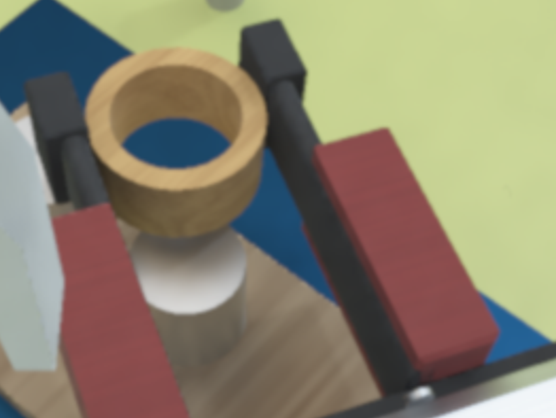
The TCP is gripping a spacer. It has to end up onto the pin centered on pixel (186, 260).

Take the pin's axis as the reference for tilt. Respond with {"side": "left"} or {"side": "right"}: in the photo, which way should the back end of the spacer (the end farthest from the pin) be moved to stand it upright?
{"side": "left"}

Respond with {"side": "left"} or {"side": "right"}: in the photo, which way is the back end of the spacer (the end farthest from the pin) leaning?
{"side": "right"}

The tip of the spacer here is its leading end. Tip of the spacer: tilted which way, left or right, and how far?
3° to the left

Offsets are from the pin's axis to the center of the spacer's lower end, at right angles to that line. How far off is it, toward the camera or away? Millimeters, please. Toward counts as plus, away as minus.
-21.2 mm
